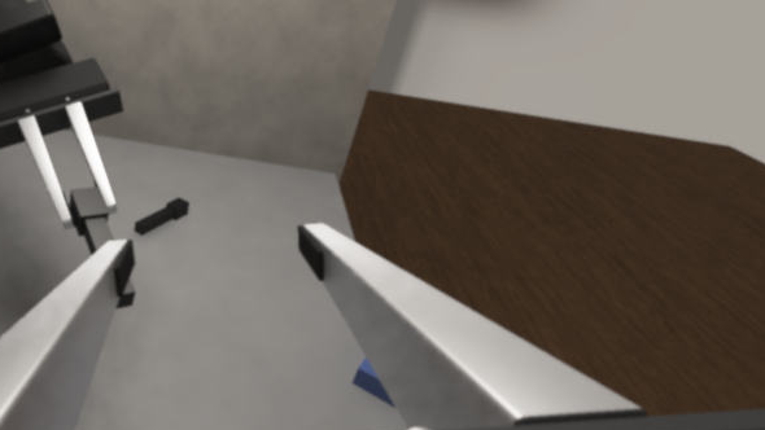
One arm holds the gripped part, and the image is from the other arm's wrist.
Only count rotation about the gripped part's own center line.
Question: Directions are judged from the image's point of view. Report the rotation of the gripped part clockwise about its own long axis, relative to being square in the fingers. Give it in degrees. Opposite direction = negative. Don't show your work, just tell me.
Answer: 17
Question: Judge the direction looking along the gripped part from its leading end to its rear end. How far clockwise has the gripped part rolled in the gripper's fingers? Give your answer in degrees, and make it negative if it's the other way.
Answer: 17
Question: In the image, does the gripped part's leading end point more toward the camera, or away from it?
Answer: Toward
